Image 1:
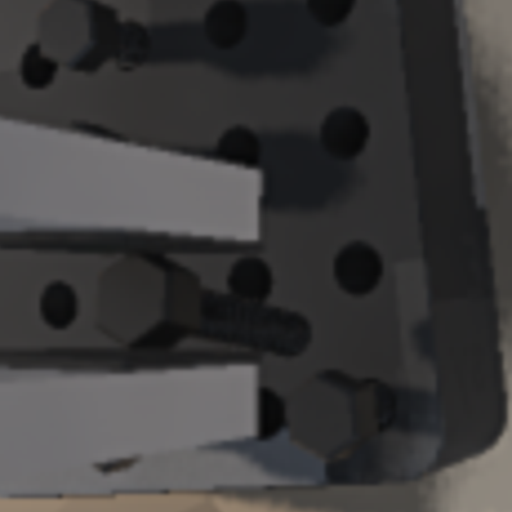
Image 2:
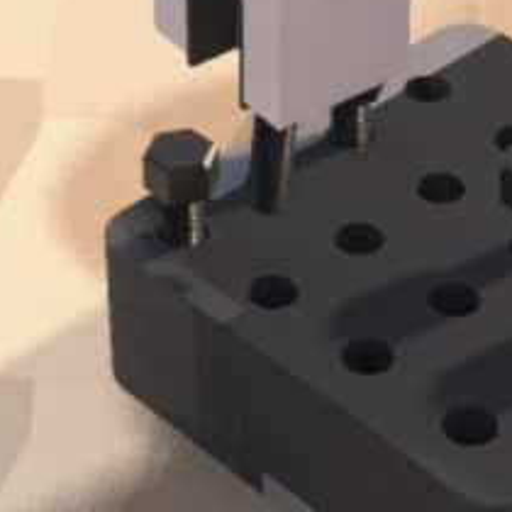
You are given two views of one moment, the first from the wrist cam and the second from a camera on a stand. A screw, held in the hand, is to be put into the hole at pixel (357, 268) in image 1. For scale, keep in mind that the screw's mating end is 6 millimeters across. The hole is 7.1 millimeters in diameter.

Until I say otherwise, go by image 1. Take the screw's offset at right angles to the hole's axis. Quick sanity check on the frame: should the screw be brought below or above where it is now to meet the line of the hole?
Above
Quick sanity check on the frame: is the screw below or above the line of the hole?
Below
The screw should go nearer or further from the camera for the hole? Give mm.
Nearer, 6.0 mm.
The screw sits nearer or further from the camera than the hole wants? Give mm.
Further, 6.0 mm.
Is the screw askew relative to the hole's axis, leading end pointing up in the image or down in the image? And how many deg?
Down, 9 deg
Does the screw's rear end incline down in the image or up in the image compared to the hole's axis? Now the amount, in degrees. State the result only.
Up, 9 deg
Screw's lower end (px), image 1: [291, 334]
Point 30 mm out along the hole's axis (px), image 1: [234, 268]
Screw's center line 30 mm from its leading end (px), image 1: [151, 302]
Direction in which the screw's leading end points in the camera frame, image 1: [0.42, 0.17, 0.89]
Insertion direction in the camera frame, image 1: [0.42, 0.01, 0.91]
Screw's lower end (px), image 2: [266, 200]
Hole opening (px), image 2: [272, 291]
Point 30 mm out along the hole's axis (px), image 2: [268, 106]
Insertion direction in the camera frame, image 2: [0.05, 0.90, 0.42]
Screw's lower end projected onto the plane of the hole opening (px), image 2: [268, 244]
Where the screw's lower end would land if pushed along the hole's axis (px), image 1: [319, 332]
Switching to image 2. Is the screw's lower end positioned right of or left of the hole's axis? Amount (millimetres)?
Left, 0.5 mm
